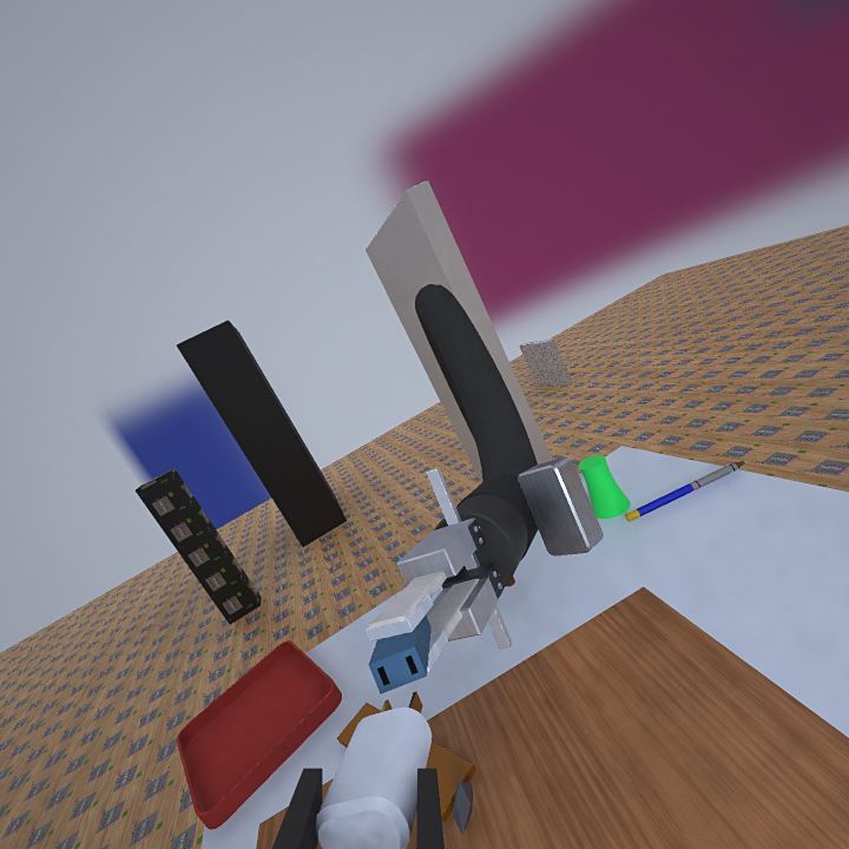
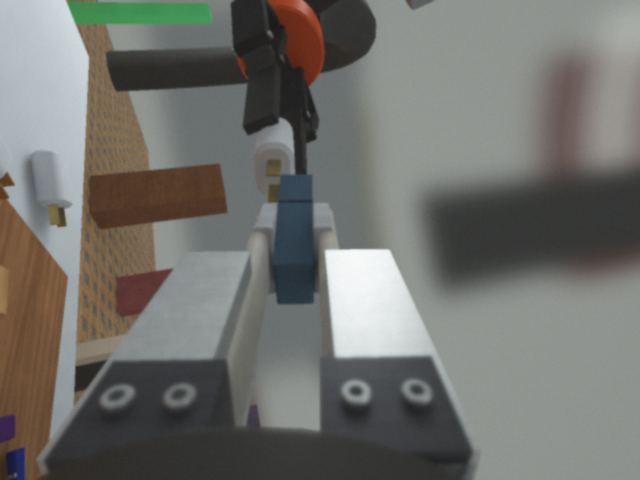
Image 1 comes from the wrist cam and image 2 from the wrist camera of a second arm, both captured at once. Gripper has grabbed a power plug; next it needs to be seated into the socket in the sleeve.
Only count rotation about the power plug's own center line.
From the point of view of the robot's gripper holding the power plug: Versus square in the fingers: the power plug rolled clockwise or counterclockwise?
Counterclockwise
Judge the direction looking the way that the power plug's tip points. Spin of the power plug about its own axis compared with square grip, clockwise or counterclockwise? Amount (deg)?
Counterclockwise, 24°
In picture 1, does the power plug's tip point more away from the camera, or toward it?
Away
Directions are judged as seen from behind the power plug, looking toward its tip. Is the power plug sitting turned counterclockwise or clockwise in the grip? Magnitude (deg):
Counterclockwise, 24°
